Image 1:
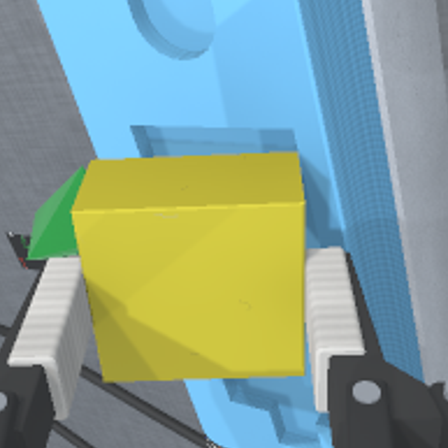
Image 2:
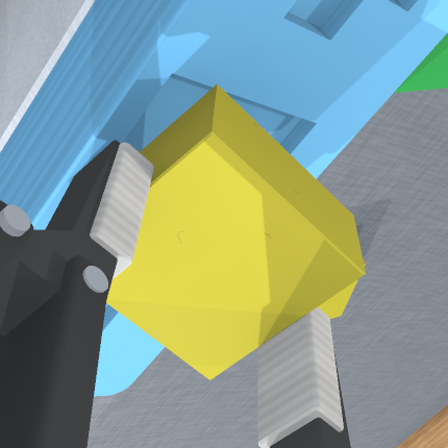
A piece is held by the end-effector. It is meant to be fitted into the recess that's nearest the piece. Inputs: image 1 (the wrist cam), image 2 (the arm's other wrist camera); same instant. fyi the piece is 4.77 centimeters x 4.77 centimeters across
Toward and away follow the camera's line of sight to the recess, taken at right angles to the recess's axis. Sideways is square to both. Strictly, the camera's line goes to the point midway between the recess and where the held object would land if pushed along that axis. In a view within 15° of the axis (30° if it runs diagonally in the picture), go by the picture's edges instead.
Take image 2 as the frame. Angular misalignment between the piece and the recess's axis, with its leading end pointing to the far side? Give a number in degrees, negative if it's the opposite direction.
25
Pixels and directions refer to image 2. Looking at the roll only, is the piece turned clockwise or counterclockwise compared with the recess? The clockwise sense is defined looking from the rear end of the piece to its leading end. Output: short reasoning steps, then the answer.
Across its leading end, its midline runs from (143, 147) to (281, 267)
Matched to the recess, that would run from (131, 160) to (293, 256)
So it's rolled about 11° clockwise
=> clockwise
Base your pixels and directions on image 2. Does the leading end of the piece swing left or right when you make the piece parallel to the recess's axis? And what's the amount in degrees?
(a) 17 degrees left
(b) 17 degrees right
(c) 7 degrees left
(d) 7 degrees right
a
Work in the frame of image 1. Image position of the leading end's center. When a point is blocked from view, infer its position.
(201, 240)
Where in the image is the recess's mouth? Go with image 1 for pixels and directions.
(229, 210)
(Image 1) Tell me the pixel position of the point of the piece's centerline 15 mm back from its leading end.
(198, 277)
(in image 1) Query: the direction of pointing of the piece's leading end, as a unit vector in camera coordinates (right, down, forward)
[0.01, -0.50, 0.86]
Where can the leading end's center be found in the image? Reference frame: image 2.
(215, 210)
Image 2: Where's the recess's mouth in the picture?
(195, 170)
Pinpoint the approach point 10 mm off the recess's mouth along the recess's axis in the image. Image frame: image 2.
(209, 199)
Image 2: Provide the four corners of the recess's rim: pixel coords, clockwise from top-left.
(172, 73), (316, 123), (213, 243), (65, 221)
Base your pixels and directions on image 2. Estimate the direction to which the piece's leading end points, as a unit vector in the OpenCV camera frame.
[0.01, -0.50, 0.86]
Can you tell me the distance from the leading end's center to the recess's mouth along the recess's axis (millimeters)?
13.7
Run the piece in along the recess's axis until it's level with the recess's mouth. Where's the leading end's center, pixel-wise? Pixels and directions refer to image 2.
(196, 171)
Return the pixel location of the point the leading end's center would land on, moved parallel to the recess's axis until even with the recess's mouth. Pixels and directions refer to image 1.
(229, 210)
